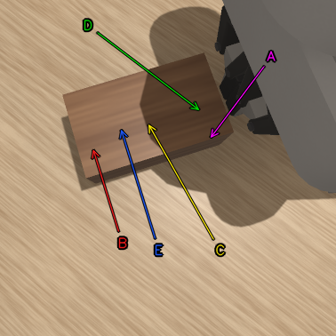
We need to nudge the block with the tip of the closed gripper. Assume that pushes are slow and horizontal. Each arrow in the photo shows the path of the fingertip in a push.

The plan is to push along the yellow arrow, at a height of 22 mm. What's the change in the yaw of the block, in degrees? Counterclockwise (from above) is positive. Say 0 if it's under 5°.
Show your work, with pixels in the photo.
The push goes from (213, 239) to (149, 125).
In the photo, it goes mostly up.
The center of mass is at (147, 121).
The push's line passes through the center of mass.
Pushing up, through the center of mass, slides it with almost no turn.
Answer: 0
